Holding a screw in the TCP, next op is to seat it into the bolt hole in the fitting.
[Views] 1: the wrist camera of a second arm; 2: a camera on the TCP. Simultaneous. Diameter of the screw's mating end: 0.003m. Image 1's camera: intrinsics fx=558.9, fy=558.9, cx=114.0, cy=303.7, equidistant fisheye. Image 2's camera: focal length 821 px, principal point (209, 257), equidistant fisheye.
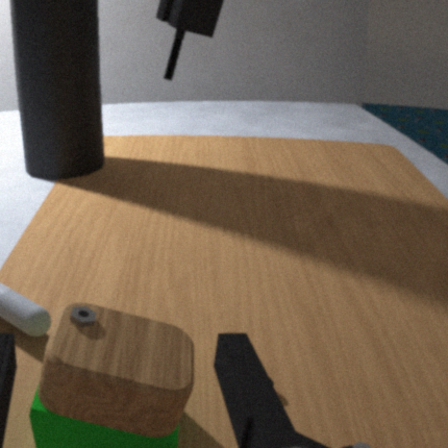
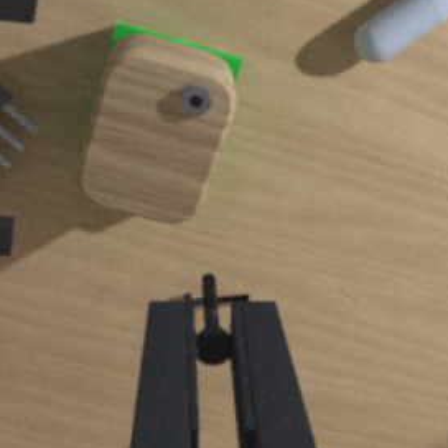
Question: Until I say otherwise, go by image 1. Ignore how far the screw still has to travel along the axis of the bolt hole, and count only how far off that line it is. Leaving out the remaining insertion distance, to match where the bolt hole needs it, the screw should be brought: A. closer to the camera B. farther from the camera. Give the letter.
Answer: A
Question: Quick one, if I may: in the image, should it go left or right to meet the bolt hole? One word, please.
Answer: left
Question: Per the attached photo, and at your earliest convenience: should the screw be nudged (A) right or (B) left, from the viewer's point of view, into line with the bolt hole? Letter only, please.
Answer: B
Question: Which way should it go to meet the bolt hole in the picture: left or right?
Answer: Left
